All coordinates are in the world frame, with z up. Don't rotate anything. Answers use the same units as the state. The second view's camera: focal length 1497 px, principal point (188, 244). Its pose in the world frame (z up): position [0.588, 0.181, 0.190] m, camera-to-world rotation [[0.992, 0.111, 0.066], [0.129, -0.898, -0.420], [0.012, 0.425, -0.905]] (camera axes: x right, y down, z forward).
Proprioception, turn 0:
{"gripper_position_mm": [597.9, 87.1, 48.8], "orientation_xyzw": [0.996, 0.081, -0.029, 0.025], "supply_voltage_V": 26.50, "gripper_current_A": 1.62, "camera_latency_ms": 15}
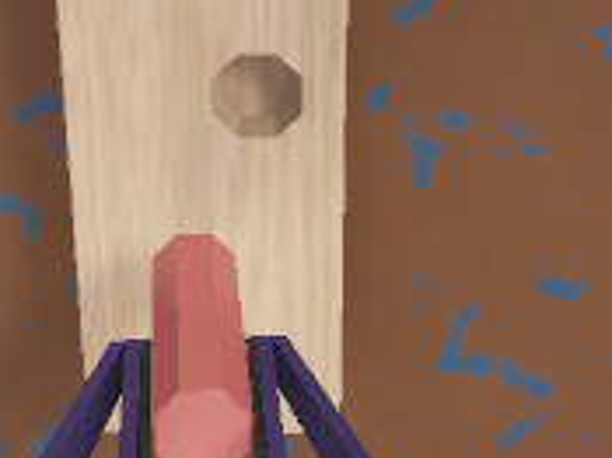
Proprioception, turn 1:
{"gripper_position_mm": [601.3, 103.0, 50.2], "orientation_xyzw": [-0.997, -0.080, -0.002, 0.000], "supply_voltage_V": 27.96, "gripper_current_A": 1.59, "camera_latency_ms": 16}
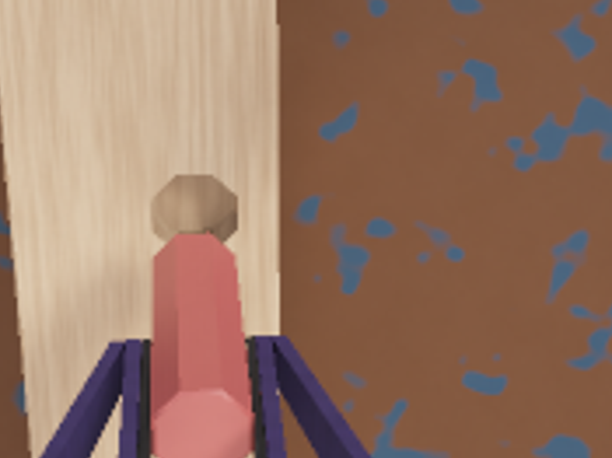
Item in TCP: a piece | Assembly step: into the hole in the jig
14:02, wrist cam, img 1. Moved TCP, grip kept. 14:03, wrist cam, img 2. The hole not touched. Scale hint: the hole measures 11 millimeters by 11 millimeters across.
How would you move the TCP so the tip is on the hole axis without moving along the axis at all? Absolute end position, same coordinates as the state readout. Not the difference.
[601.6, 103.5, 50.2]

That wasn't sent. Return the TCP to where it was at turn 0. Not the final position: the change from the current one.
[-3.4, -15.9, -1.4]

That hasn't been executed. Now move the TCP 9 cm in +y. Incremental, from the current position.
[0.0, 90.0, 0.0]
